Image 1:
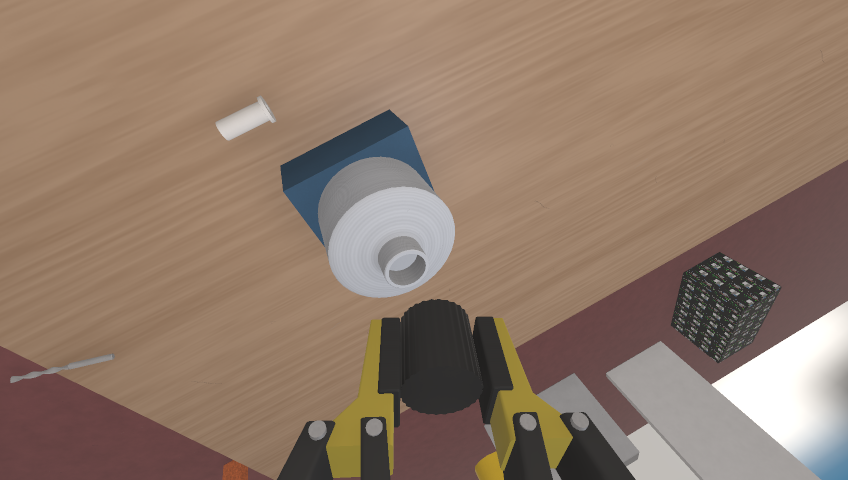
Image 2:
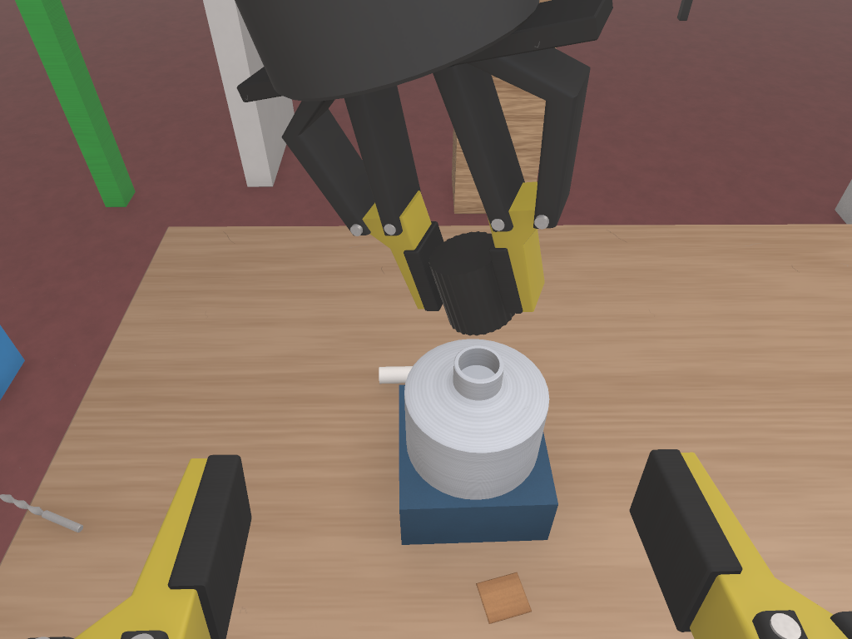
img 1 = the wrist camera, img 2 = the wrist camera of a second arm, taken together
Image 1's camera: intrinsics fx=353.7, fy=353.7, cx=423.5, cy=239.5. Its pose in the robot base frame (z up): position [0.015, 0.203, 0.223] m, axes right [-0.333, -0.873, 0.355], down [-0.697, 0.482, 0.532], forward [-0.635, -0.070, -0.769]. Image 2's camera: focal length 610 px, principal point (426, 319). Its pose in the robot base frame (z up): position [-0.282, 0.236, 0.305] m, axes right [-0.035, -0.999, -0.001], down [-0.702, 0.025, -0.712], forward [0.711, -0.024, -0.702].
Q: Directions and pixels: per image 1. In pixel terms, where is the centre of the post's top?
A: (407, 270)
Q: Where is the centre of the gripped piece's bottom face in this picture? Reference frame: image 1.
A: (434, 324)
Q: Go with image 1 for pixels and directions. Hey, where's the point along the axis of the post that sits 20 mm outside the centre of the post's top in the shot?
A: (422, 297)
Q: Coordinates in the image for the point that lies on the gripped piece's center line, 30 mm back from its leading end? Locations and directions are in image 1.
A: (441, 391)
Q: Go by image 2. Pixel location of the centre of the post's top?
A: (479, 363)
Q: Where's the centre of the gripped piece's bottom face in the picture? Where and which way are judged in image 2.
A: (482, 312)
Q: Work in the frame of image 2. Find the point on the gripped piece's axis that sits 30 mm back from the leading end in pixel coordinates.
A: (464, 252)
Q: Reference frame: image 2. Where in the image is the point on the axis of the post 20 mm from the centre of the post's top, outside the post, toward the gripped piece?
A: (481, 332)
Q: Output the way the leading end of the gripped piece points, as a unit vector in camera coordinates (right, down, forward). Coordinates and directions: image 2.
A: [0.29, 0.75, 0.60]
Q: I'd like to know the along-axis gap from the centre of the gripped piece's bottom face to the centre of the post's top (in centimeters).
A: 3.4 cm
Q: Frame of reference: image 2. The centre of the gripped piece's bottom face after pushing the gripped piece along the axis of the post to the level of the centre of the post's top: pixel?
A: (477, 366)
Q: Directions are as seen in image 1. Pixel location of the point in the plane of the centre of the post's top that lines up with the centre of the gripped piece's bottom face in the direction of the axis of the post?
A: (407, 273)
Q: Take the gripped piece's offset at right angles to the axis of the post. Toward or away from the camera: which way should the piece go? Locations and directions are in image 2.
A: Away from the camera
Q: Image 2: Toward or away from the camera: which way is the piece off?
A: Toward the camera
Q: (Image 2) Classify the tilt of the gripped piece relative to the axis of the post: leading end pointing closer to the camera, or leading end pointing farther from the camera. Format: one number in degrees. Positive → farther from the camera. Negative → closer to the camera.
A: -4
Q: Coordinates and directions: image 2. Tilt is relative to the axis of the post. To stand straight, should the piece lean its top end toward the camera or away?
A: toward
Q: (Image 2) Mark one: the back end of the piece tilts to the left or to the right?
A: left
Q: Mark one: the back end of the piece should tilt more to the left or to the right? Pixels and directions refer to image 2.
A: right
